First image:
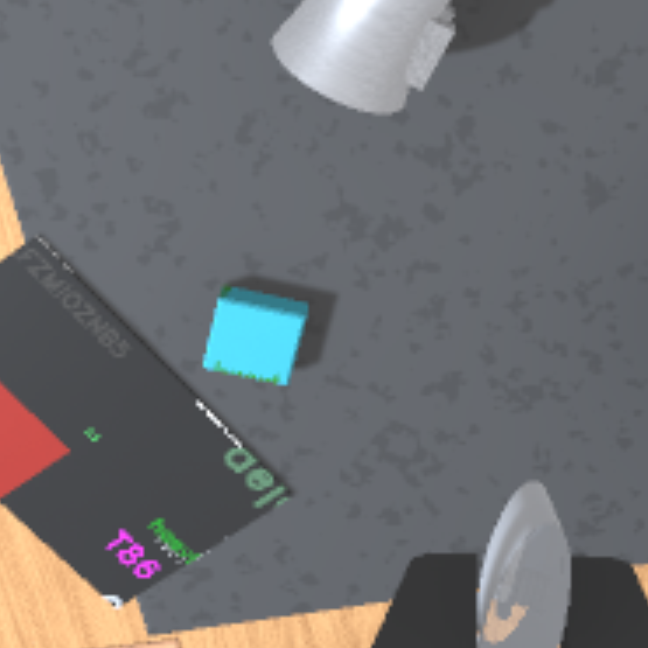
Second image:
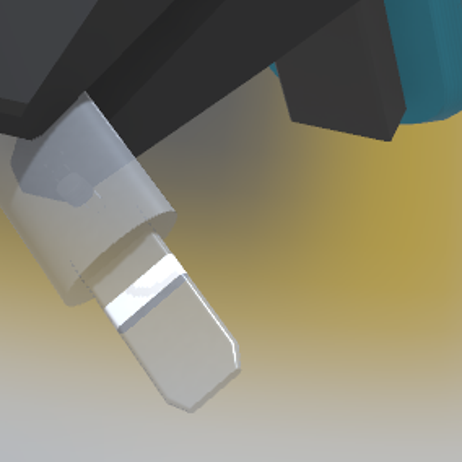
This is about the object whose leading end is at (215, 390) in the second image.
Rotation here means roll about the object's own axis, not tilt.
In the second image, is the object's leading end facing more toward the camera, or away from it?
Toward
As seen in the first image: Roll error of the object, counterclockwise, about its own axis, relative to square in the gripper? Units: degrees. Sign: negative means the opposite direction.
-17
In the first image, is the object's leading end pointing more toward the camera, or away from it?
Away
